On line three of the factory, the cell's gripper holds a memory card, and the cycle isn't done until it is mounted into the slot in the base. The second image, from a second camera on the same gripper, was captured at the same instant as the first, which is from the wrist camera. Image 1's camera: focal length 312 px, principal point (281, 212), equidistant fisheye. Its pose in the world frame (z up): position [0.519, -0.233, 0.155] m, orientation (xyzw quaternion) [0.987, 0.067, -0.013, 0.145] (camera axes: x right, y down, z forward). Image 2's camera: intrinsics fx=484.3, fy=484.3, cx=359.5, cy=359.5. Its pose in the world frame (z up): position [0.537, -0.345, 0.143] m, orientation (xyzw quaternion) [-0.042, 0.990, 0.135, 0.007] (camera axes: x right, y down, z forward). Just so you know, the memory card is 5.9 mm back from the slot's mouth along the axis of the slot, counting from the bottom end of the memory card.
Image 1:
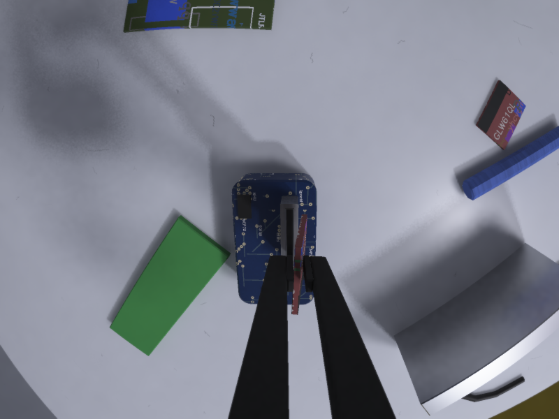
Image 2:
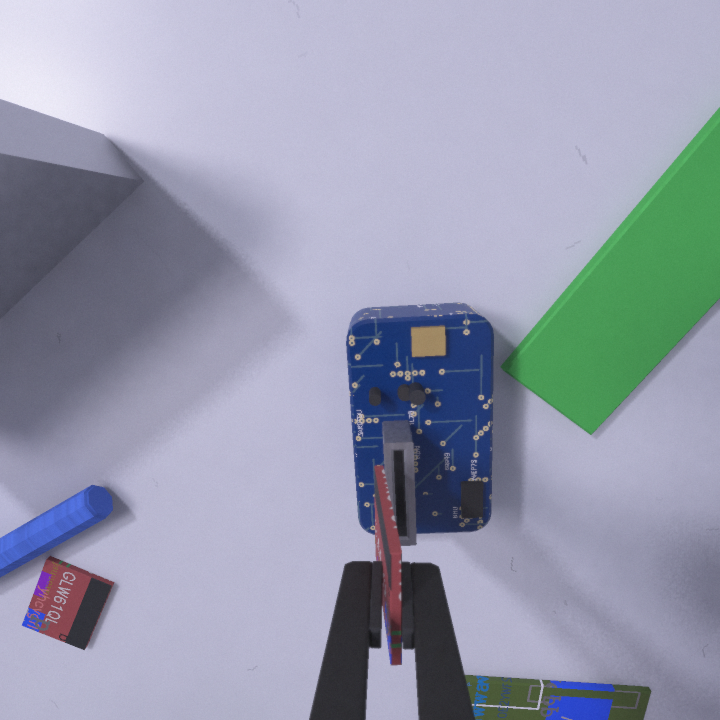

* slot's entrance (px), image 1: (289, 238)
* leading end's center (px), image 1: (303, 243)
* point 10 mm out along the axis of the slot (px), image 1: (288, 247)
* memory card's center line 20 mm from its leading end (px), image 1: (299, 265)
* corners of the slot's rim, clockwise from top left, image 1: (286, 209), (292, 209), (292, 264), (286, 264)
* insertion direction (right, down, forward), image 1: [0.04, -0.28, 0.96]
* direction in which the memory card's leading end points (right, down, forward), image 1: [0.13, -0.29, 0.95]
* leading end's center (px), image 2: (379, 510)
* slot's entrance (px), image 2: (400, 495)
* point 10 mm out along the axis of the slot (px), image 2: (402, 519)
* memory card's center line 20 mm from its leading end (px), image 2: (388, 566)
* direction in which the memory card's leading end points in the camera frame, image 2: [-0.06, -0.26, 0.96]
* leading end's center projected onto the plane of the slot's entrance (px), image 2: (378, 497)
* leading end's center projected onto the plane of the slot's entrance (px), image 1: (302, 237)

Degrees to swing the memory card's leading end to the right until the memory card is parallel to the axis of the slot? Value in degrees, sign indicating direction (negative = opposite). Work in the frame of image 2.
5

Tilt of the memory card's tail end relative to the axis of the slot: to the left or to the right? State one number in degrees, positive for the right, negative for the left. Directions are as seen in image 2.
5

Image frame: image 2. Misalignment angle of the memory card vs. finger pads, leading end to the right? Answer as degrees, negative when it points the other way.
-7

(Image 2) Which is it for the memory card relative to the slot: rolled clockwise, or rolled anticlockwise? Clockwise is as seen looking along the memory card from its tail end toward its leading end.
clockwise

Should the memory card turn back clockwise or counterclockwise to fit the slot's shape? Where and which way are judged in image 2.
counterclockwise

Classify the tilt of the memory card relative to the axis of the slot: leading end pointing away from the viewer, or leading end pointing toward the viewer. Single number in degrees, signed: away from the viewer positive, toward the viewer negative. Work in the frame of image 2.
0
